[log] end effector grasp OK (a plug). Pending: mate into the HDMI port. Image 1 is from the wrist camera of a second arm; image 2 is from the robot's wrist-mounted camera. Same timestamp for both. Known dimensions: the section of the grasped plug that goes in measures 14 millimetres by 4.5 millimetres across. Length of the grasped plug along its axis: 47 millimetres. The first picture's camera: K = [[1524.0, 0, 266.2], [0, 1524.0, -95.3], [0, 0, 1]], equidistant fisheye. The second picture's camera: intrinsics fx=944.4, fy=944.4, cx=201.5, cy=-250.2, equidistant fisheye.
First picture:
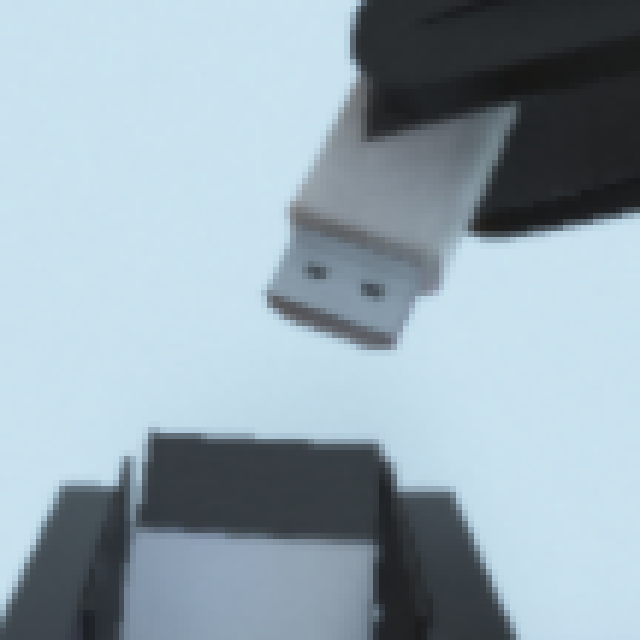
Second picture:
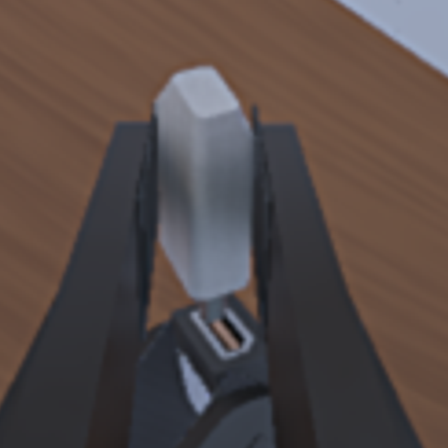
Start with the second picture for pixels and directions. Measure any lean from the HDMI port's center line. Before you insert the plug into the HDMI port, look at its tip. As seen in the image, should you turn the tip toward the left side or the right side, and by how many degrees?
The right side, 7 degrees

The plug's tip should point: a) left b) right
b

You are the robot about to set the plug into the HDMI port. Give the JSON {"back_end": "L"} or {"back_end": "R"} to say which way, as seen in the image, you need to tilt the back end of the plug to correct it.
{"back_end": "L"}

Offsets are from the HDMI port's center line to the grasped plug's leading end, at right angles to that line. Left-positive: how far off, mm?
2 mm

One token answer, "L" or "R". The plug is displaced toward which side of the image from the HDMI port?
L

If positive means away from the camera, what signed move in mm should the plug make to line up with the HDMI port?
+6 mm

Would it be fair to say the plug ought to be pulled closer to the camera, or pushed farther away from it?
pushed

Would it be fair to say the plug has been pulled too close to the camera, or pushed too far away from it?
pulled

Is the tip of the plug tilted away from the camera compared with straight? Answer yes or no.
yes

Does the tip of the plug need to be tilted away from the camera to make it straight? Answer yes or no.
no
